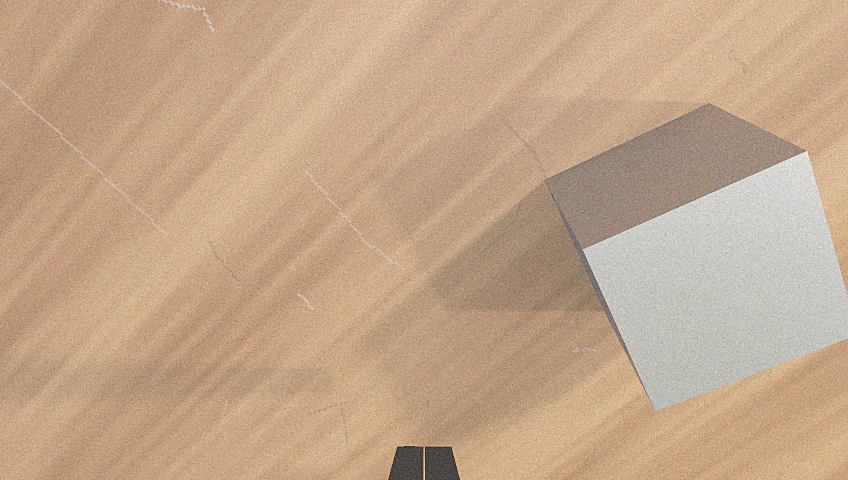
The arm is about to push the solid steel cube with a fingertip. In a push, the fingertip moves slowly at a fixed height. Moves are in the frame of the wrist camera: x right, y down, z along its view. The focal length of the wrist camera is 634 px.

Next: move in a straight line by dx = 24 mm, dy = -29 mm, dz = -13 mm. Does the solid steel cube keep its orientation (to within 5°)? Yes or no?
No

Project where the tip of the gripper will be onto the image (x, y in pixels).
(639, 242)

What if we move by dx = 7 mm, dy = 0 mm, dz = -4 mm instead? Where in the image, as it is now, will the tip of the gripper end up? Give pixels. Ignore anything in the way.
(484, 472)
